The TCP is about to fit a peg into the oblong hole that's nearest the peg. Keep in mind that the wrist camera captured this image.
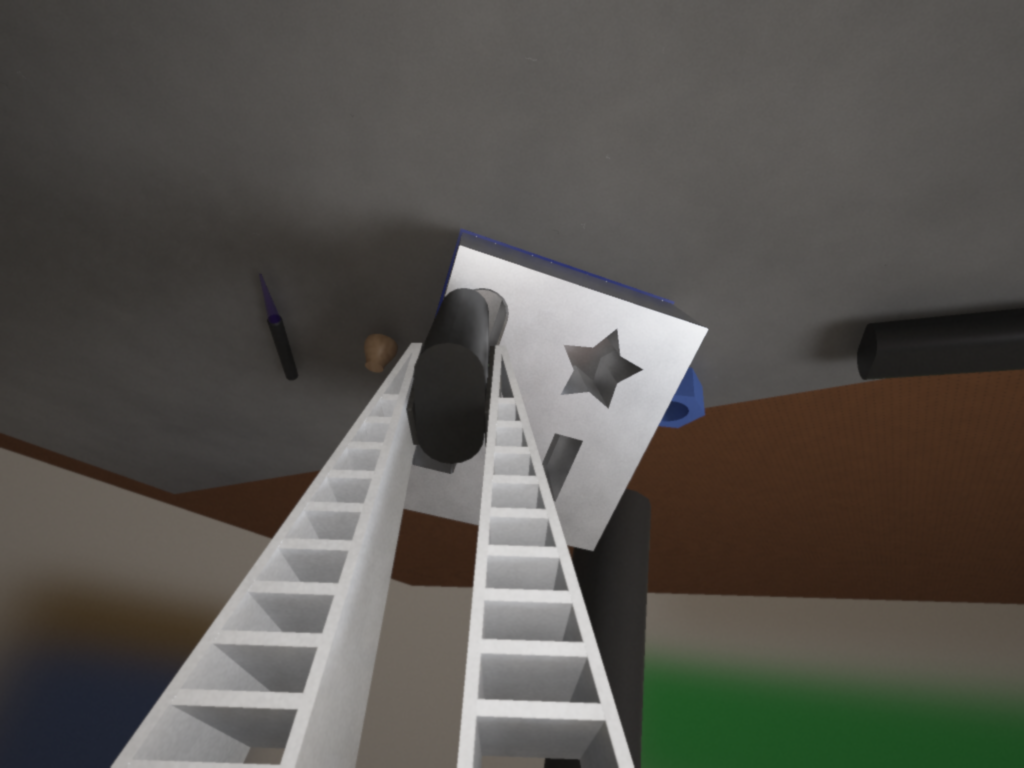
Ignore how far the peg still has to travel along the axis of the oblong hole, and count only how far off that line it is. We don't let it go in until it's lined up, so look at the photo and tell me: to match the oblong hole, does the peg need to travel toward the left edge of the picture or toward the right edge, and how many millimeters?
Toward the right edge, 5 mm

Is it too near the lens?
Yes

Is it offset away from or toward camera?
Toward

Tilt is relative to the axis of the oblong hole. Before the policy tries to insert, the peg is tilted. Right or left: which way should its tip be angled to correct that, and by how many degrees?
Left, 2 degrees

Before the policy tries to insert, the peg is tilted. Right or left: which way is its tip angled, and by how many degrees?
Right, 2 degrees

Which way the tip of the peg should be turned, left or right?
It should be turned to the left.

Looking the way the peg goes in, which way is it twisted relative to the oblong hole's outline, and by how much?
Counterclockwise, 17°
